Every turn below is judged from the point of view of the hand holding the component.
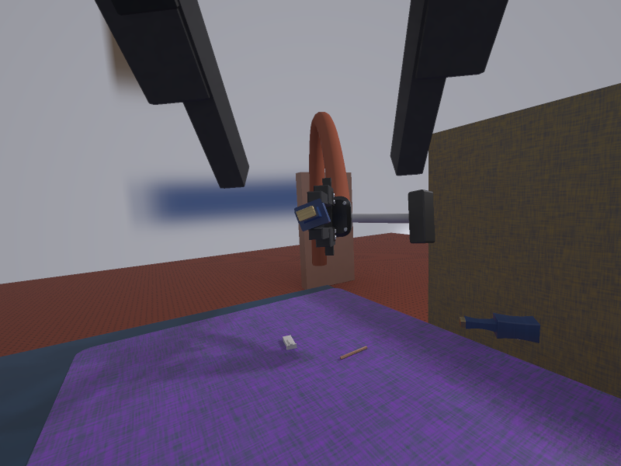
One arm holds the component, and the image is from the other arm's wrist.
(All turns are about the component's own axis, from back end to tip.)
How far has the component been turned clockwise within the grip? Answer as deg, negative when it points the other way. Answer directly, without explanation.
19
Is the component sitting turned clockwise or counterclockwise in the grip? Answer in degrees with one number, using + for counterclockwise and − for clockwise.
-19
